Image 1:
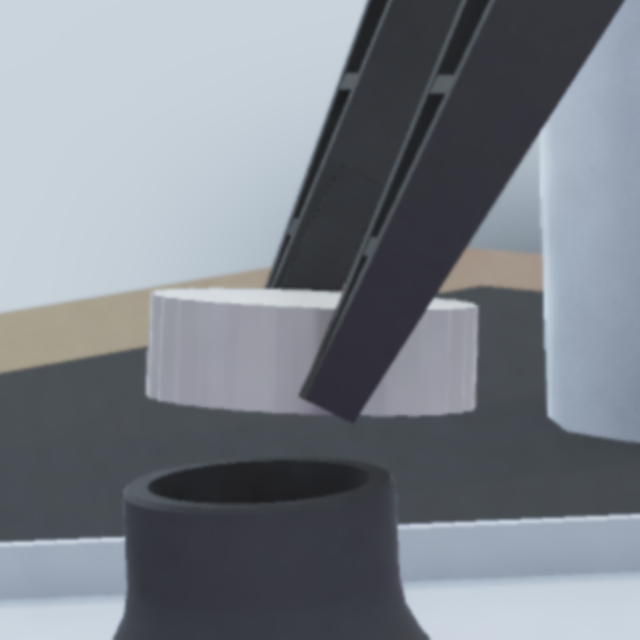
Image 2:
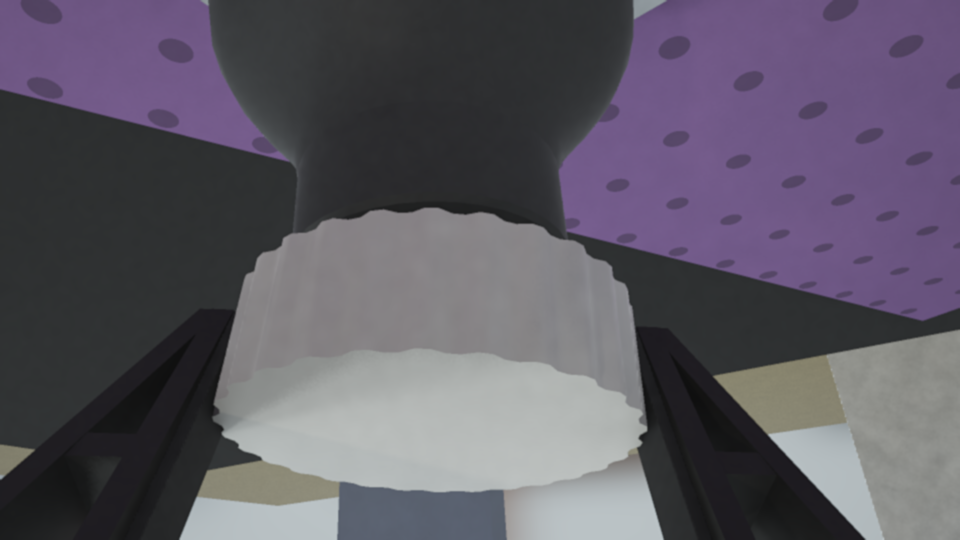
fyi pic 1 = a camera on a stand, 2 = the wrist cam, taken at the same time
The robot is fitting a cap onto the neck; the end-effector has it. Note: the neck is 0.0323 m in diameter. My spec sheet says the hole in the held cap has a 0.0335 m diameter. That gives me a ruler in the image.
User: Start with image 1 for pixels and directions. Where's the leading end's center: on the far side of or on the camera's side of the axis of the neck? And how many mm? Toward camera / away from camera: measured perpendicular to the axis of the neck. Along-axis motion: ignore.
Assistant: Far side, 0.7 mm
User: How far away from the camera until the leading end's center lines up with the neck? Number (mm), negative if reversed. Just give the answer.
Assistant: -0.7
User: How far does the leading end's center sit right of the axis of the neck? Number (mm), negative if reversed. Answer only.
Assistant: 6.4
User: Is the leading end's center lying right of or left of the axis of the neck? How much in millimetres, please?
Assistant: Right, 6.4 mm
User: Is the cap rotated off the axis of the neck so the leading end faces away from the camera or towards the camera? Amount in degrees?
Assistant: Towards, 5°
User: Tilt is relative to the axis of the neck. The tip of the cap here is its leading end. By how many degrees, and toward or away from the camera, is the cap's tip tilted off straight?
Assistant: 5 degrees, toward the camera.
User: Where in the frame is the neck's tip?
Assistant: (259, 481)
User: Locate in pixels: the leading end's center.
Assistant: (310, 401)
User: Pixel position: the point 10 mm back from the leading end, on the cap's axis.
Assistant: (313, 315)
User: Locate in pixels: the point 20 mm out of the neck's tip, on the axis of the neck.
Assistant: (251, 312)
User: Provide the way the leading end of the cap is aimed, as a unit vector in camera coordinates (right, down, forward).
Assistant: [-0.04, 1.00, -0.02]
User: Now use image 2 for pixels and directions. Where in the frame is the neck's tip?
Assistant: (432, 273)
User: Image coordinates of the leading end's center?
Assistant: (439, 324)
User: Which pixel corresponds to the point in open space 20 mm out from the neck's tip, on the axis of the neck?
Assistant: (436, 445)
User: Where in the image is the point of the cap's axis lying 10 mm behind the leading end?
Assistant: (433, 419)
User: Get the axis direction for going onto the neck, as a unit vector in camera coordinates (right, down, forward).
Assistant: [-0.05, -0.89, 0.45]
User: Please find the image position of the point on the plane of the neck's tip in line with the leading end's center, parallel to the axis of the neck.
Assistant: (436, 246)
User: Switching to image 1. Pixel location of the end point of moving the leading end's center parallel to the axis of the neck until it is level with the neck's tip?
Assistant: (313, 478)
